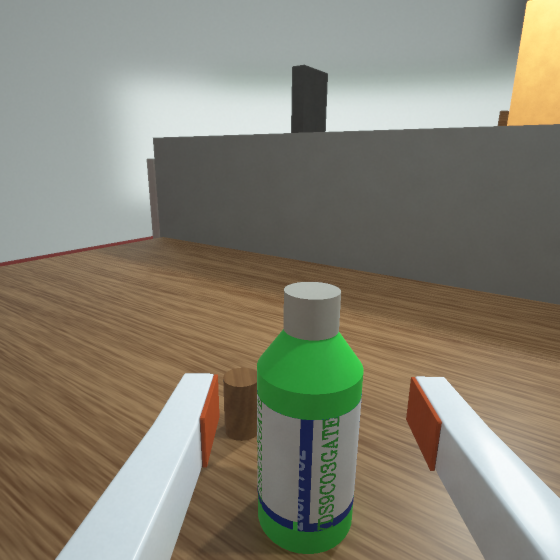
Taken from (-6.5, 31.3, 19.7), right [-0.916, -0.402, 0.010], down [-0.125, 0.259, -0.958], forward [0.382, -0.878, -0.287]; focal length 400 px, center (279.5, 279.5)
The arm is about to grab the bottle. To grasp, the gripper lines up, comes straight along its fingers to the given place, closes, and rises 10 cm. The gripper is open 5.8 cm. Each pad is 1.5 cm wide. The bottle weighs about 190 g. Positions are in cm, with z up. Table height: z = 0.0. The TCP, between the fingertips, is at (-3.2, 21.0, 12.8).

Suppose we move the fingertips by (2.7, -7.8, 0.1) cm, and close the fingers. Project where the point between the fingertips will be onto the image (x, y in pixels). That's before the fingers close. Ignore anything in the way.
(312, 302)

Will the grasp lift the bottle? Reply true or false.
true

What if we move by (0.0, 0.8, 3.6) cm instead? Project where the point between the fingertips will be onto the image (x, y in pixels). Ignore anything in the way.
(308, 294)

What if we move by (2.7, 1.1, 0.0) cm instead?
(218, 394)
